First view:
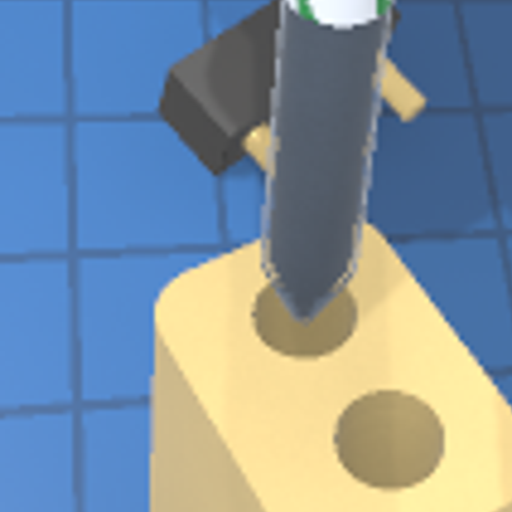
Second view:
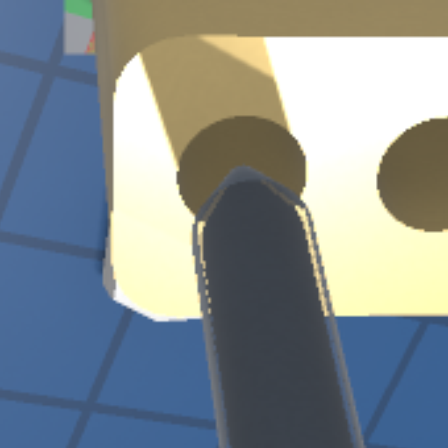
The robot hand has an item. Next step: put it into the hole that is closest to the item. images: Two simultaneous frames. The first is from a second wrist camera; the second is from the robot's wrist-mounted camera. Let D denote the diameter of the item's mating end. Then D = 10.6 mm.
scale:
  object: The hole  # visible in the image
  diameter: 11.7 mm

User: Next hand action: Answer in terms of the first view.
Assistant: It's lined up and straight, so push it straight in.
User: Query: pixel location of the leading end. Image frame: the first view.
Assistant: [303, 313]
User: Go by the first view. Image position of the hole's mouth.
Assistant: [305, 313]
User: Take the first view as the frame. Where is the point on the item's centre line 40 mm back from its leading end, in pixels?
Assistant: [331, 50]
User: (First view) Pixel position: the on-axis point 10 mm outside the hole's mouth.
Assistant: [311, 254]
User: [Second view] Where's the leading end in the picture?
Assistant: [242, 178]
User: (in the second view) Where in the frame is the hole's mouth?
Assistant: [242, 175]
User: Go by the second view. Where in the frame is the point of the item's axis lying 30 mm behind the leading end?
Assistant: [278, 373]
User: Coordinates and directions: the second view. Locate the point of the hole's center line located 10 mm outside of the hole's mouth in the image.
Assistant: [253, 234]
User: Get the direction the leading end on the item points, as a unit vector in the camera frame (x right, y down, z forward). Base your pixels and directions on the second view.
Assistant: [-0.09, -0.66, 0.75]
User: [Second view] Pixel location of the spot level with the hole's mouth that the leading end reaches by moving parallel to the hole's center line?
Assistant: [242, 177]
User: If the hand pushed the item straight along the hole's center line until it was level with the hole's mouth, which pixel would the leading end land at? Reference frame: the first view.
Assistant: [303, 314]
